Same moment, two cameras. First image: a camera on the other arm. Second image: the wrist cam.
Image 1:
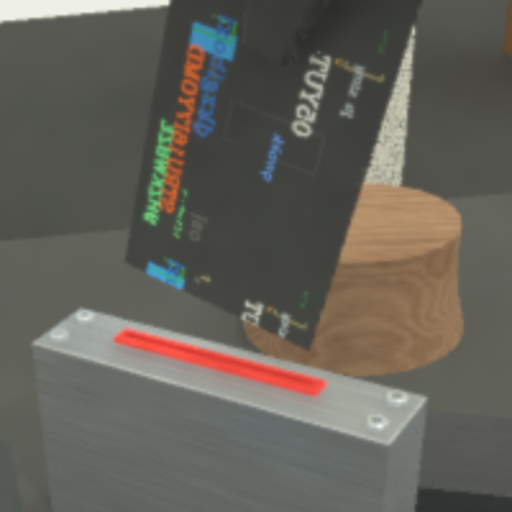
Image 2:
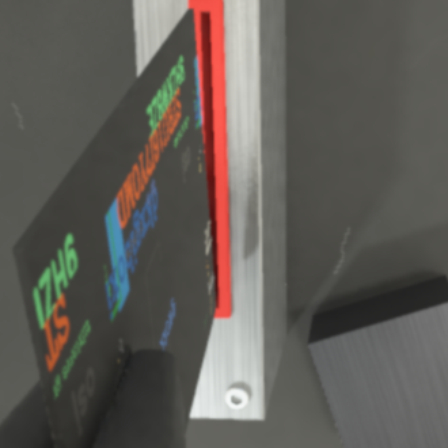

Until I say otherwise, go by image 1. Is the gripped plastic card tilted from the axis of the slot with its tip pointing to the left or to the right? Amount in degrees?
Left, 12°

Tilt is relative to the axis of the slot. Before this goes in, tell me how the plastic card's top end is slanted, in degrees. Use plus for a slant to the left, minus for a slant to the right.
-12°

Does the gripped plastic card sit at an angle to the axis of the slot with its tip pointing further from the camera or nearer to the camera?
Further

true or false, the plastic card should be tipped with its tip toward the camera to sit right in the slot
true

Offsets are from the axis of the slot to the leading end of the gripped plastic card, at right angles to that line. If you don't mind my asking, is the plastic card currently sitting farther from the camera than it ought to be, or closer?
farther

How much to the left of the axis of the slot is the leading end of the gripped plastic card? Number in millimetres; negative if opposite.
0.1

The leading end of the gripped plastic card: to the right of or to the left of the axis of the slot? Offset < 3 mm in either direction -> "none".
none
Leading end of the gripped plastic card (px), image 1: [213, 304]
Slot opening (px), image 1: [215, 357]
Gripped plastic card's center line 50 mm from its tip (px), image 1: [259, 115]
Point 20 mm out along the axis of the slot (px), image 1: [214, 286]
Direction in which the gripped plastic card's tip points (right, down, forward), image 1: [-0.12, 0.74, 0.66]
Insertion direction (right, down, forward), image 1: [0.08, 0.82, 0.57]
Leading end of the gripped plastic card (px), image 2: [203, 174]
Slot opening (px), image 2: [210, 168]
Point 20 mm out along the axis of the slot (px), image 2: [190, 183]
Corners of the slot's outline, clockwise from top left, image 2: [199, 13], [210, 14], [219, 306], [210, 306]
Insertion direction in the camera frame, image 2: [0.05, -0.34, 0.94]
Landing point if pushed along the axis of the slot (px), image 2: [216, 164]
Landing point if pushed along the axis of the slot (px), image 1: [214, 354]

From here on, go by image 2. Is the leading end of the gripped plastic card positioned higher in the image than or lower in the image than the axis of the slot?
Higher

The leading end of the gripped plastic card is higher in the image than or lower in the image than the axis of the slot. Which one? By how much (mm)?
Higher, 0.8 mm
